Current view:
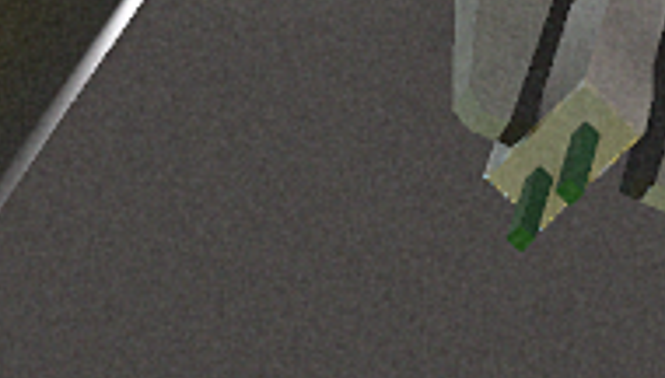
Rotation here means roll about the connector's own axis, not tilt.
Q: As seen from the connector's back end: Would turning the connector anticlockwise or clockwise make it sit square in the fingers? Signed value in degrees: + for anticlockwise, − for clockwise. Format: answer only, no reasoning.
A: -18
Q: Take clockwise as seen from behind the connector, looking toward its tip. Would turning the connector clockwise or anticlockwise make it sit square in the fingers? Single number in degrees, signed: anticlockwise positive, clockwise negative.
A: -18
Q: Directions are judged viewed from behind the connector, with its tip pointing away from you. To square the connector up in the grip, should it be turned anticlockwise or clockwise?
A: clockwise
